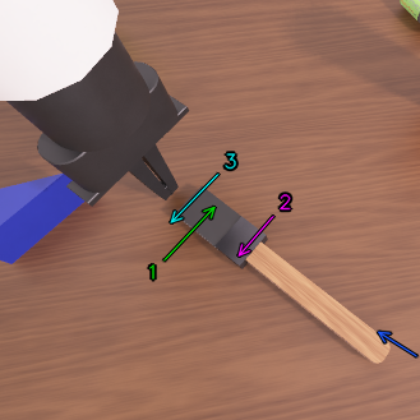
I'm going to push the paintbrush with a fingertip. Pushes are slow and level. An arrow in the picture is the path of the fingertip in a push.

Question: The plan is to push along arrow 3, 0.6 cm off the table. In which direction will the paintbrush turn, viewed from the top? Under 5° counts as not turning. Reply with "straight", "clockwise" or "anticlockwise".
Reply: anticlockwise
